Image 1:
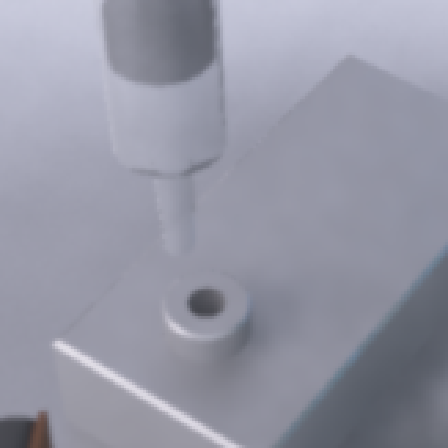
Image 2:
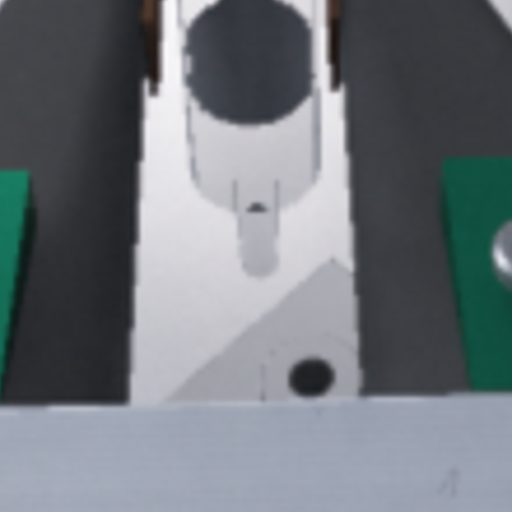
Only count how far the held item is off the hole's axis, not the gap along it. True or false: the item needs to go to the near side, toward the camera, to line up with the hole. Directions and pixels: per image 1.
False
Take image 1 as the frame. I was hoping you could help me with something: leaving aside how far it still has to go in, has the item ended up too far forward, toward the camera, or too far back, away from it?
forward
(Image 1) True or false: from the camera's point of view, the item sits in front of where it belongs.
True
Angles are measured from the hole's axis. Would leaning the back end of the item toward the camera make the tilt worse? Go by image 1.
No
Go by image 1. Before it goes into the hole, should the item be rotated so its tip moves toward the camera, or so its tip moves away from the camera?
It should be rotated so its tip moves away from the camera.
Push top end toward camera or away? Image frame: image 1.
toward
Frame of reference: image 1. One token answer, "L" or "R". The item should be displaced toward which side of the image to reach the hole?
R
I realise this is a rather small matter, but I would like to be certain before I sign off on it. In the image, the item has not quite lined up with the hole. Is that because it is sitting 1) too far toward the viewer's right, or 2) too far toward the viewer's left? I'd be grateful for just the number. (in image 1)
2
